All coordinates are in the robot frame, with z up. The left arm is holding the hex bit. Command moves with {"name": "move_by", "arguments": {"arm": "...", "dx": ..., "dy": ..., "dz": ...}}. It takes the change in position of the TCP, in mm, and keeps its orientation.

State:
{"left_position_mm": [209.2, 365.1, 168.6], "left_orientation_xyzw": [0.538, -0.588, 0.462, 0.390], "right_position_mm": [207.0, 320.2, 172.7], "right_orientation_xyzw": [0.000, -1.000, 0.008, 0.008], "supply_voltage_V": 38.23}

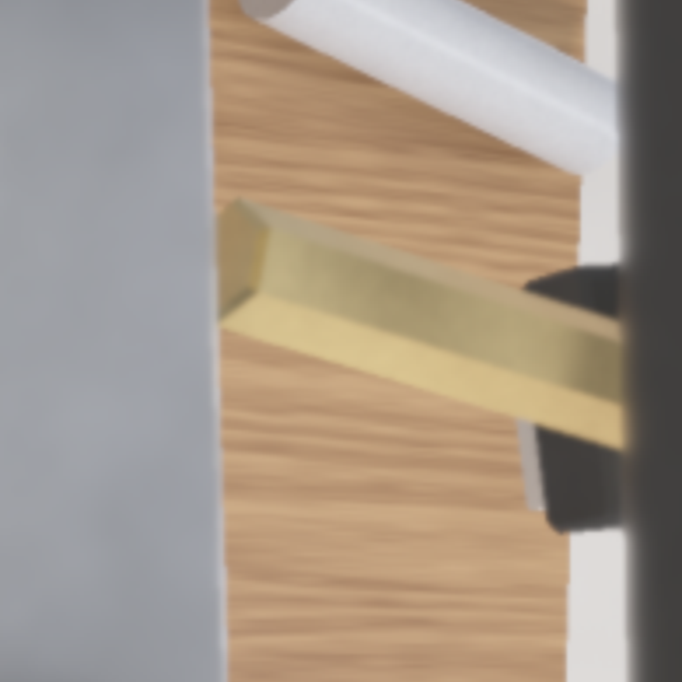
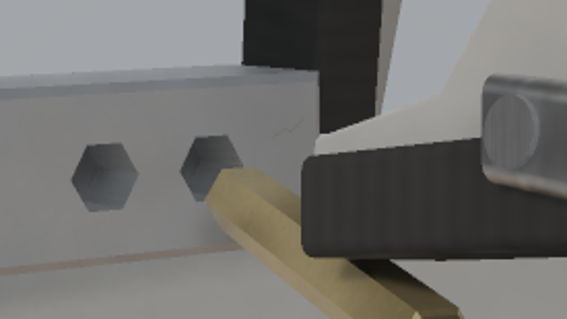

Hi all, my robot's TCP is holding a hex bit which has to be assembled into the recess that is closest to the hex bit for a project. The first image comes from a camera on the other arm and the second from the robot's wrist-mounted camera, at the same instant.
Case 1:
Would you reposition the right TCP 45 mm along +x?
{"name": "move_by", "arguments": {"arm": "right", "dx": 45.0, "dy": 0.0, "dz": 0.0}}

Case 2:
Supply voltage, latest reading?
38.23 V
